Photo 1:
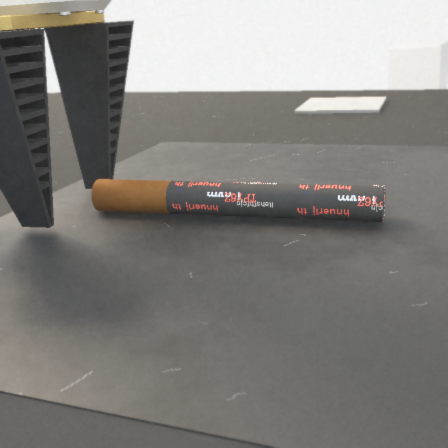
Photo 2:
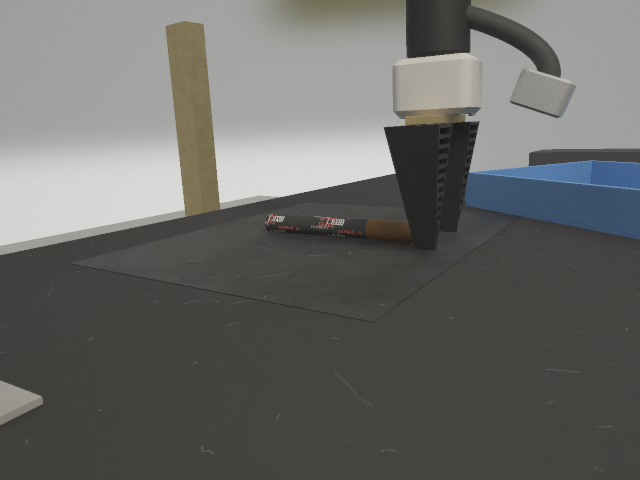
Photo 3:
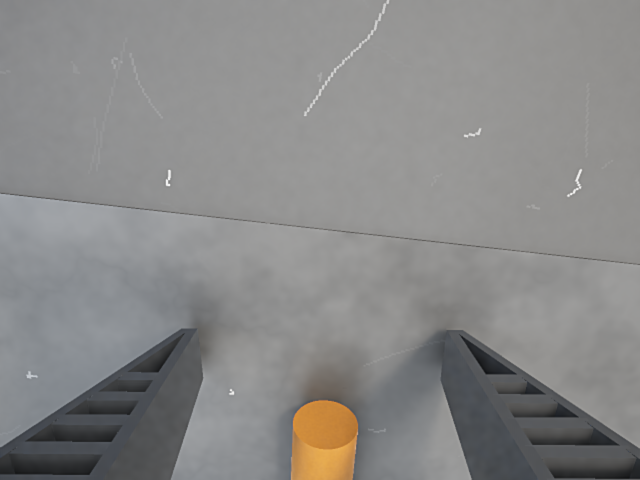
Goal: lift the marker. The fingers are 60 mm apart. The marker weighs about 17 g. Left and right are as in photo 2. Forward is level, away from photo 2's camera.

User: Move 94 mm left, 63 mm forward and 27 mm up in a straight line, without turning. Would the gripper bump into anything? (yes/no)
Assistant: no
